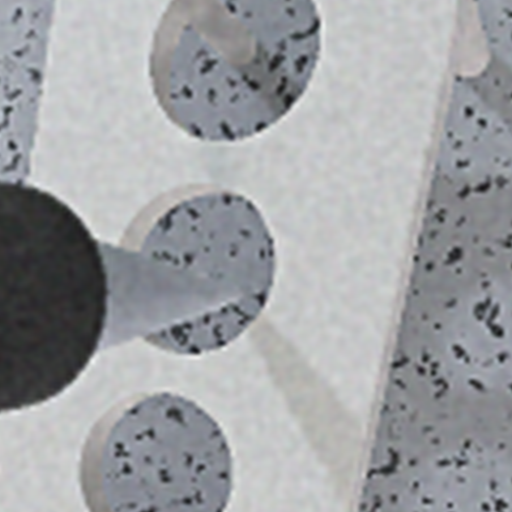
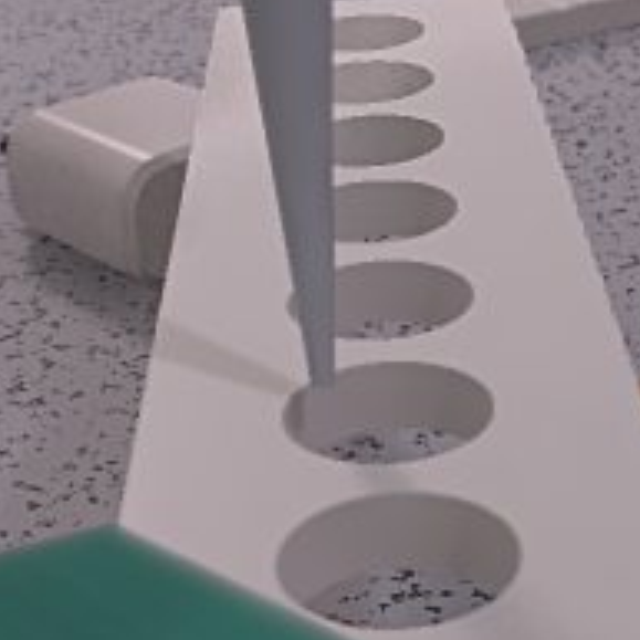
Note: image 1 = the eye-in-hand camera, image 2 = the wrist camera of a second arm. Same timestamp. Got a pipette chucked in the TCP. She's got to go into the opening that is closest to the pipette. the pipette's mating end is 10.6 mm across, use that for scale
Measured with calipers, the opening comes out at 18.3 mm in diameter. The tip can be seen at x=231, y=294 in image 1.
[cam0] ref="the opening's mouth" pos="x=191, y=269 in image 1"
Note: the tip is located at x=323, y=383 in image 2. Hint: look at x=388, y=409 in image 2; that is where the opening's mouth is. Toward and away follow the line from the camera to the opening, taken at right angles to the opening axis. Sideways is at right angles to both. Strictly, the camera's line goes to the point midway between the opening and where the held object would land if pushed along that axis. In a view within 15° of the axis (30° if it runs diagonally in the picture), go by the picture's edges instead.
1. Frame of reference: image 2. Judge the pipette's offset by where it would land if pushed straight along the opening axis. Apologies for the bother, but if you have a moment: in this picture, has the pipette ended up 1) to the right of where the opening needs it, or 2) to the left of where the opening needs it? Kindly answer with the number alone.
2
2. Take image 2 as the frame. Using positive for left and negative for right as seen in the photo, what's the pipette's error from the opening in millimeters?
+5 mm
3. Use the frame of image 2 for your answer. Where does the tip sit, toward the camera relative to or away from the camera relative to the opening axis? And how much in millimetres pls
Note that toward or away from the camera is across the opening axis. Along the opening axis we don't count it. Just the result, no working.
away, 2 mm
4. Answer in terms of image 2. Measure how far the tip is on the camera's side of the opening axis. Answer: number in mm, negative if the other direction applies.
-2
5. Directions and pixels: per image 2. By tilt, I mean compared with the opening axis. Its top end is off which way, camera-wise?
Away from the camera.
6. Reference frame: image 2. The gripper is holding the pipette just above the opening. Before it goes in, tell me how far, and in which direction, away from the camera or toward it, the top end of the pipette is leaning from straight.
5.0 degrees, away from the camera
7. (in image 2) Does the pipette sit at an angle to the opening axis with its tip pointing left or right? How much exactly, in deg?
right, 0.7°
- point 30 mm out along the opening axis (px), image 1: x=85, y=233
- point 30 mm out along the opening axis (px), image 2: x=364, y=77
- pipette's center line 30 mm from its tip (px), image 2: x=291, y=45
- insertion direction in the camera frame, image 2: [0.07, 0.95, 0.31]
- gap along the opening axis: 2 mm
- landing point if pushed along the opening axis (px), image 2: x=324, y=402
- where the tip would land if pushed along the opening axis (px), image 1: x=235, y=295
